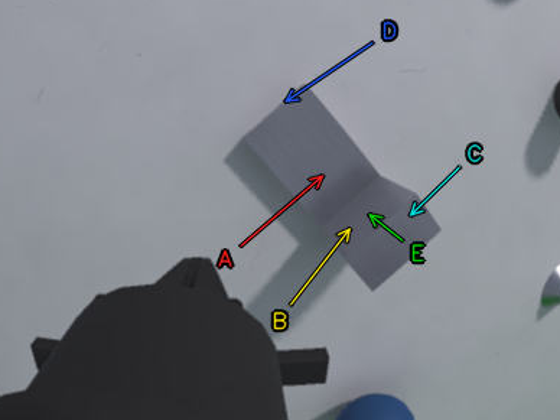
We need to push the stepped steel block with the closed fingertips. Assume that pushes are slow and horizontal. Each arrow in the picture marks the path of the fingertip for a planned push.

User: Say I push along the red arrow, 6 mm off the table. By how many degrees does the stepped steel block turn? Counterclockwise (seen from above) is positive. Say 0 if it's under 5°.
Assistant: -29
